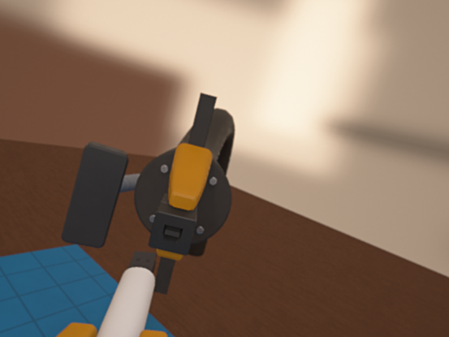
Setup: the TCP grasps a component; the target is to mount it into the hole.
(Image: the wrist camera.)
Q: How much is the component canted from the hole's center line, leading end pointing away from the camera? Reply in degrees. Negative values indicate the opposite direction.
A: -4
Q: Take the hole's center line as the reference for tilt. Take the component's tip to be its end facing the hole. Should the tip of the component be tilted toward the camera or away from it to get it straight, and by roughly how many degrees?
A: Away from the camera, 4°
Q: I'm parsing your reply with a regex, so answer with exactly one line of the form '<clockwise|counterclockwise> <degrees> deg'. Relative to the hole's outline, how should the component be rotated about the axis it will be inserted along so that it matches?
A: clockwise 8 deg
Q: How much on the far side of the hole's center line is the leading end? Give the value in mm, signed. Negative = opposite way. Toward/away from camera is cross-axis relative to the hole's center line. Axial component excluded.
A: 4
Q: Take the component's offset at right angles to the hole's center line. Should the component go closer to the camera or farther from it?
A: Closer
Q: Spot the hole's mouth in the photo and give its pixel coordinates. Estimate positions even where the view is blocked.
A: (171, 234)
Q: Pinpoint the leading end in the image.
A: (145, 260)
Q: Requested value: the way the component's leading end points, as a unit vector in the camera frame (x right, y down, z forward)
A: [0.02, -0.35, 0.94]
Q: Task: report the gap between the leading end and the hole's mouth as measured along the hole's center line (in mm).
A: 20 mm
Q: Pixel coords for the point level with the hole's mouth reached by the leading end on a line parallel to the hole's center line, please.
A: (154, 237)
